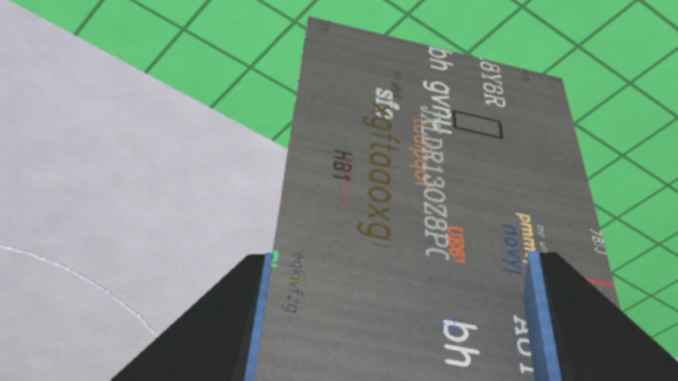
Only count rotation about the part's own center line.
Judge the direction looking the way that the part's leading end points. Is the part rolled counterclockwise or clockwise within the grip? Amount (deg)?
Clockwise, 17°
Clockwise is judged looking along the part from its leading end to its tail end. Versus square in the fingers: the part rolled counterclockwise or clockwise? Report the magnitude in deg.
Counterclockwise, 17°
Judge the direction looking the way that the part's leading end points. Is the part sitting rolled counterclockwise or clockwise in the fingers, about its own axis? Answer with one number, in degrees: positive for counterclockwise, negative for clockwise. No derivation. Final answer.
-17
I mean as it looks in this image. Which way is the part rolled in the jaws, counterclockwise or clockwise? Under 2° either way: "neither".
Clockwise
